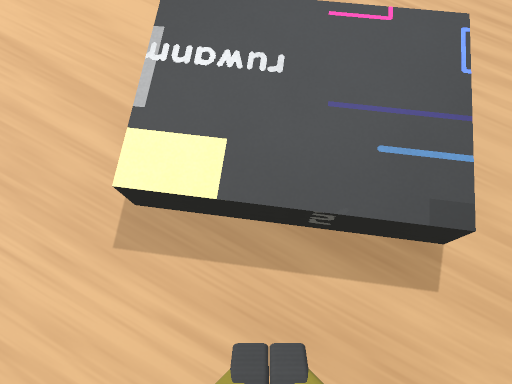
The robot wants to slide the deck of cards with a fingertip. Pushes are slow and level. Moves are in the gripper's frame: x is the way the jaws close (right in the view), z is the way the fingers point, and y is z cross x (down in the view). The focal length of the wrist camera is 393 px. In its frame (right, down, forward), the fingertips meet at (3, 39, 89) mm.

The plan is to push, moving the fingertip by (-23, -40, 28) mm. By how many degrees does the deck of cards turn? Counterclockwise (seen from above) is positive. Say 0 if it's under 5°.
-18
